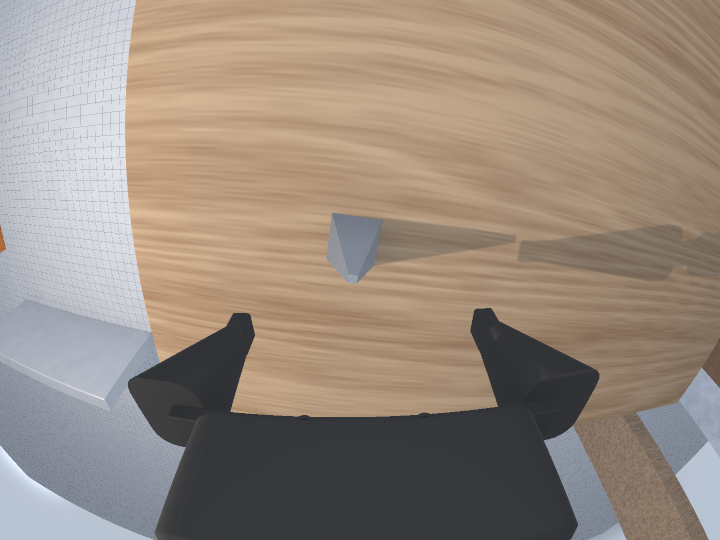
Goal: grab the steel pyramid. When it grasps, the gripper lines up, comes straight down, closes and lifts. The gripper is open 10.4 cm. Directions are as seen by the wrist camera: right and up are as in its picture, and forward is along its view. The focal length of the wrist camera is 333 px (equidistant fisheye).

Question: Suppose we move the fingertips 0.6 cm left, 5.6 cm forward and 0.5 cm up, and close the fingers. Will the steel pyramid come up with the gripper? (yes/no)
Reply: no
